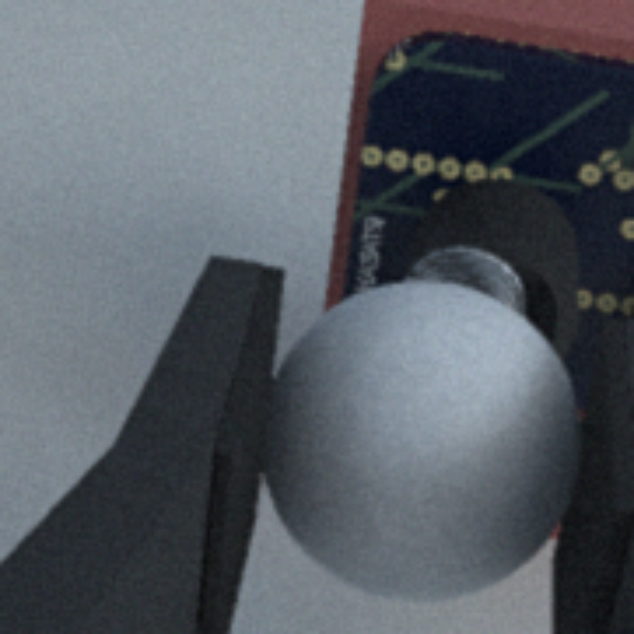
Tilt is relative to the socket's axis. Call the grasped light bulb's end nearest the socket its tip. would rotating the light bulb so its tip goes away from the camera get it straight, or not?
no

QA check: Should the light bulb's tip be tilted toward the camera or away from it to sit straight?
The tip should be tilted 3° toward the camera.

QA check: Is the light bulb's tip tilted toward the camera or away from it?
The tip is tilted 3° away from the camera.

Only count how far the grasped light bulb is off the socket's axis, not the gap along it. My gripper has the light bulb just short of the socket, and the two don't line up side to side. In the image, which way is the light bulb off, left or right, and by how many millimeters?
Left, 2.6 mm

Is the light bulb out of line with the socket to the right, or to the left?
left

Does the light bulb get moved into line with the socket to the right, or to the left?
right

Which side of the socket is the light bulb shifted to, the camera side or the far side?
The camera side, 1.6 mm.

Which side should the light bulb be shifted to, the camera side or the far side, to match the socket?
The far side, 1.6 mm.

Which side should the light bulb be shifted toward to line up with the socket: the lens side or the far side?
the far side

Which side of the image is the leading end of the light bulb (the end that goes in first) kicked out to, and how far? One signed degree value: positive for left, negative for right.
-5°

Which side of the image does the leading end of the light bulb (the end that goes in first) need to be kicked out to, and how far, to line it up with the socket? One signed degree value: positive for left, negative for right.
5°
